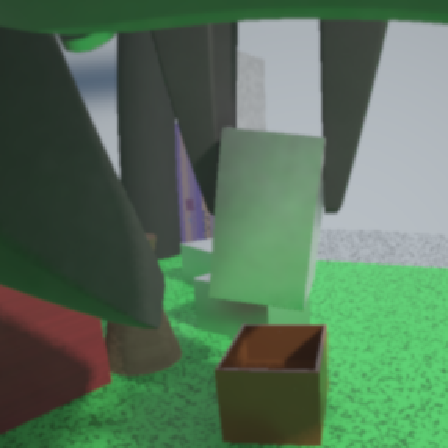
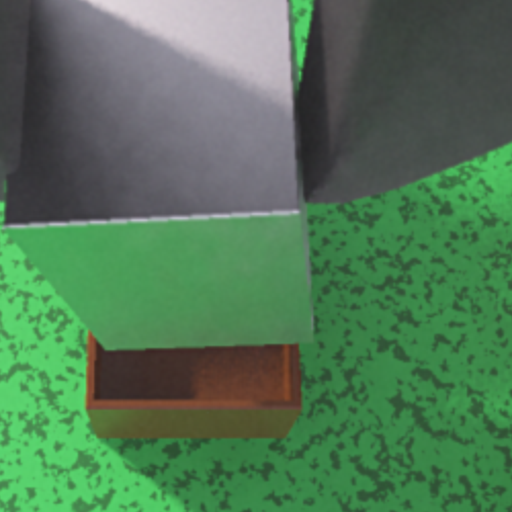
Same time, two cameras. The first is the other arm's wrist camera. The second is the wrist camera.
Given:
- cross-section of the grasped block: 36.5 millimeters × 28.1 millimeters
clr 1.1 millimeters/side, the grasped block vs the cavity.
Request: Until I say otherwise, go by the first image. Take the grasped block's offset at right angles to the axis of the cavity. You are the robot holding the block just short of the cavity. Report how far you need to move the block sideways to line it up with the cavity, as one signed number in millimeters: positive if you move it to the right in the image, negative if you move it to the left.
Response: +2 mm
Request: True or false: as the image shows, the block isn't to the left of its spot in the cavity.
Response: False
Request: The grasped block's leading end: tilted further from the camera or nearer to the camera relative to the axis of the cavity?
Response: Further
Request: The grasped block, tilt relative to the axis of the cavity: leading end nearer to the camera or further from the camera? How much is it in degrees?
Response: 2 degrees further
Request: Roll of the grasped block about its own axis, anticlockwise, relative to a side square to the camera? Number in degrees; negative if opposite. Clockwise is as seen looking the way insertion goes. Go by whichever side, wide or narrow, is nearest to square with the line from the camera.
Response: -9
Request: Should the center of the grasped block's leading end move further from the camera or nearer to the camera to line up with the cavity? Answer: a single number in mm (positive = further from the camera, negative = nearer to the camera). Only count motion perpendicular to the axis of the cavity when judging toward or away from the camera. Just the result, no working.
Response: 2
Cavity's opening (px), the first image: [276, 344]
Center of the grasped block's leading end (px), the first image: [266, 286]
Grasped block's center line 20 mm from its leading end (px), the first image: [272, 226]
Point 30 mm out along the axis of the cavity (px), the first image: [271, 258]
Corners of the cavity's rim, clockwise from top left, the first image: [245, 324], [324, 325], [315, 370], [218, 367]
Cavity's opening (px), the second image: [192, 276]
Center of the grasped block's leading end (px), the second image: [207, 218]
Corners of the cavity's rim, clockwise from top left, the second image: [100, 164], [283, 164], [293, 400], [93, 400]
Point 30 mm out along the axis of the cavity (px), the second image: [196, 209]
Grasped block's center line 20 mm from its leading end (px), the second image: [188, 163]
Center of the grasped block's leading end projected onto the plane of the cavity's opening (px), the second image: [203, 264]
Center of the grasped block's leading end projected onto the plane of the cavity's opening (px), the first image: [270, 346]
